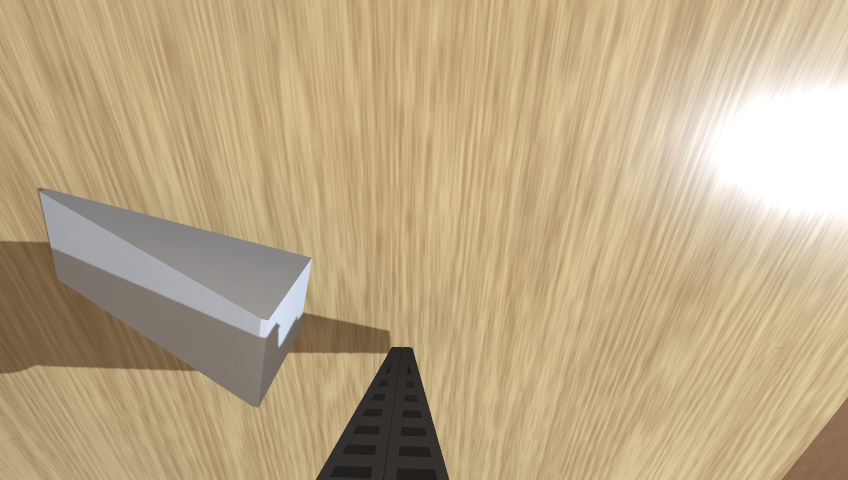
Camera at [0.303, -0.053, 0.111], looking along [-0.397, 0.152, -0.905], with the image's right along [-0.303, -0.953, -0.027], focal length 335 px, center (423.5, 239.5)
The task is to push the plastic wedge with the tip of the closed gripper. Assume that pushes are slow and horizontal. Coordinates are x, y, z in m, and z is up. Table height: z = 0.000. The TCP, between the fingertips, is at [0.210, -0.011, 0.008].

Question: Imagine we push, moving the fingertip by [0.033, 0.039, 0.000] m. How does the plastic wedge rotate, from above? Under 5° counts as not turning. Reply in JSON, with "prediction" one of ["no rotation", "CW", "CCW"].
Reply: {"prediction": "no rotation"}
